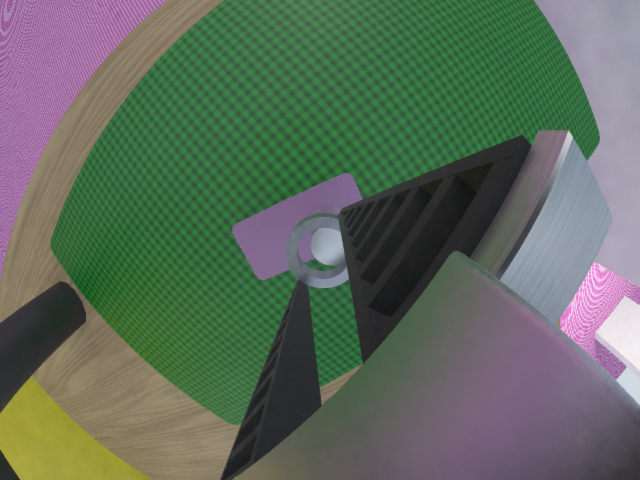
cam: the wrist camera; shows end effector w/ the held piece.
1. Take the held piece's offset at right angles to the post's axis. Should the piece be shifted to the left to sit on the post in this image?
No
